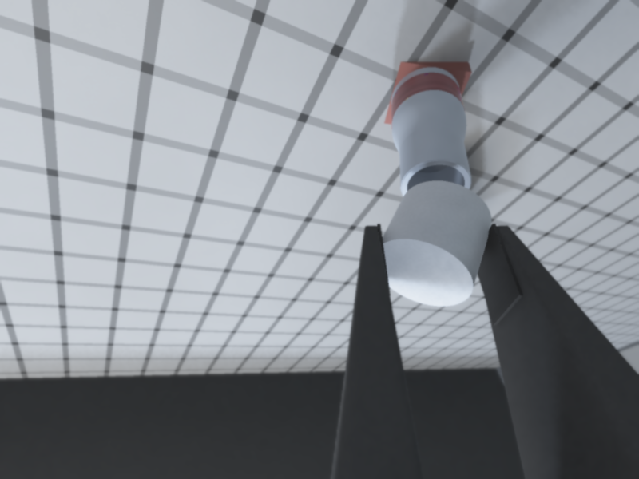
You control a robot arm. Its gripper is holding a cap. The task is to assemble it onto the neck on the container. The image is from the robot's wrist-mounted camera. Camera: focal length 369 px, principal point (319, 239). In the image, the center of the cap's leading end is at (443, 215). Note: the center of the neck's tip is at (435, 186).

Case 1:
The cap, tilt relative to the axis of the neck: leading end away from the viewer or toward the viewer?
Away
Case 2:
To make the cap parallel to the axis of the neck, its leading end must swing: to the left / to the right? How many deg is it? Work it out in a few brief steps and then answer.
Leading end at (443, 215)
20 mm back along its center line: (424, 264)
If it were straight, that would be at (451, 270)
The difference has a component of 25.5 px to the left
At about 3.81 px/mm, that's 25.5 / 3.81 = 6.7 mm
Its back end leans asin(6.7 / 20) = 20° that way, so its leading end points to the right
So: Left, 20 deg
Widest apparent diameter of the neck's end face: 68 px
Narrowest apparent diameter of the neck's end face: 47 px
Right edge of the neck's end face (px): (470, 180)
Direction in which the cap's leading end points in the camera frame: [0.45, -0.70, 0.55]
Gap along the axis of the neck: 14.5 mm
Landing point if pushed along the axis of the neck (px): (439, 183)
